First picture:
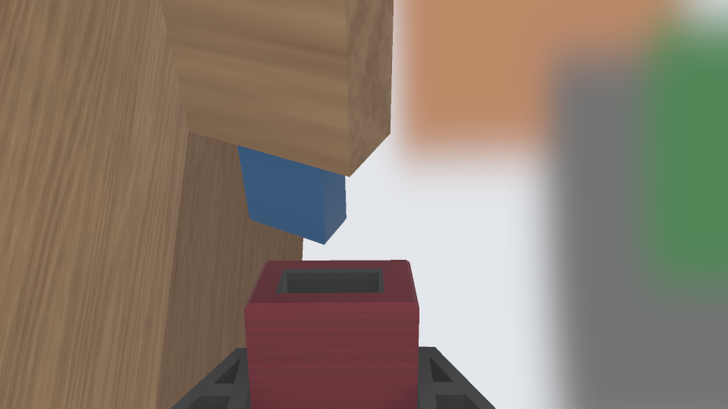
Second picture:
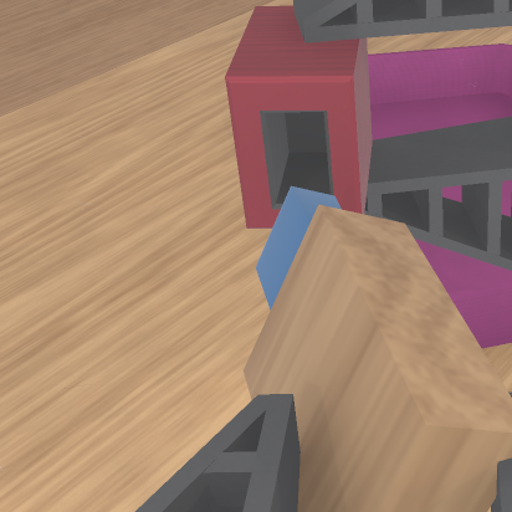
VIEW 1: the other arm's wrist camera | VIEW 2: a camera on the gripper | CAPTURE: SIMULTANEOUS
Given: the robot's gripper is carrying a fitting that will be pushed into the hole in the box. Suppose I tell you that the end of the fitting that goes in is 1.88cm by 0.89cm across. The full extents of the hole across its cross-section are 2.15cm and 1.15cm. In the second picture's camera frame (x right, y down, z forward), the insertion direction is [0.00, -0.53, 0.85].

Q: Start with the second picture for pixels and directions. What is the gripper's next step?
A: Tilt the fitting's tail end 20° to the left and 6° further from the camera, pivoting on its tip. Turn it 27° anticlockwise, as seen from its tail end. Shift the fitting 2.1 mm to the left and 6.5 mm nearer to the camera. Then slide it straight in.
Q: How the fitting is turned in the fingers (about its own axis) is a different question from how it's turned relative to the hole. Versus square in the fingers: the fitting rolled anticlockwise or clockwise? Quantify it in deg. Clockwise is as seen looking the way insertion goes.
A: 27° clockwise
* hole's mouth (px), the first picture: [331, 280]
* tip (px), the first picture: [298, 220]
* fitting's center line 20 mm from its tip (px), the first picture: [290, 140]
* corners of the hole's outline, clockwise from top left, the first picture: [286, 270], [379, 269], [380, 291], [279, 291]
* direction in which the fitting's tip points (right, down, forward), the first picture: [0.01, 0.80, 0.60]
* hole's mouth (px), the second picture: [298, 161]
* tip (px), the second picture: [294, 229]
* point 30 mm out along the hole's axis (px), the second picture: [277, 251]
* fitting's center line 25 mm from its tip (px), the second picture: [328, 309]
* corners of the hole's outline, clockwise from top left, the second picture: [264, 114], [323, 113], [330, 205], [275, 206]
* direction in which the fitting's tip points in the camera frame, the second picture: [-0.35, -0.50, 0.79]
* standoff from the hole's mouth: 14.0 mm
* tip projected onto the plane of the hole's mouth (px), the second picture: [302, 190]
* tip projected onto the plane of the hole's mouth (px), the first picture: [300, 280]
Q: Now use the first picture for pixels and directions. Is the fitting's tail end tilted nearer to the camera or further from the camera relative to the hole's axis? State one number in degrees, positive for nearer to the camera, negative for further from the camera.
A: 20
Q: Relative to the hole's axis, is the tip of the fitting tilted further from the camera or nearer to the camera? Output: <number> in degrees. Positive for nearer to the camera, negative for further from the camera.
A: -20
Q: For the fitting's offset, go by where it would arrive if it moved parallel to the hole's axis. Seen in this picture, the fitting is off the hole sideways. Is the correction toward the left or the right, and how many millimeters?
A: Toward the right, 6.8 mm
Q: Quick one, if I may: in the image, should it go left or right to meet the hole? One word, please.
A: right
